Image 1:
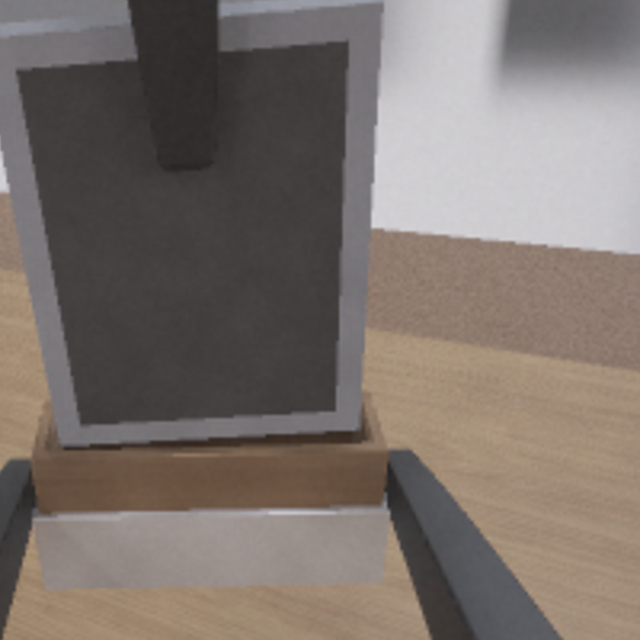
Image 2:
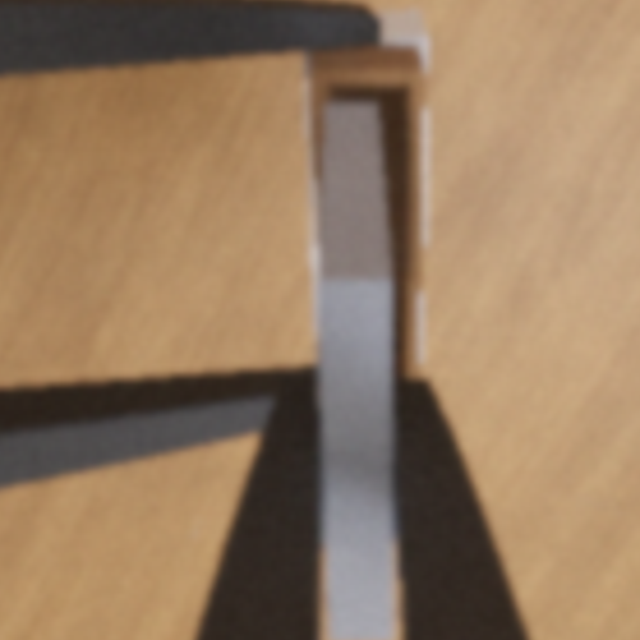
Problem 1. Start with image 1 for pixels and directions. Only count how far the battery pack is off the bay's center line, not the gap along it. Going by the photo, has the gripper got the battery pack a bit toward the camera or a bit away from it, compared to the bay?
A bit toward the camera, 3.2 mm.

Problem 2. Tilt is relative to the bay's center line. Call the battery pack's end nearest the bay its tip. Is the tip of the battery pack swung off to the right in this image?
Yes.

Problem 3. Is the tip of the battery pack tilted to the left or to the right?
The tip is tilted to the right.

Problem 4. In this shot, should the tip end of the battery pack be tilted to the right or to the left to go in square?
It should be tilted to the left.
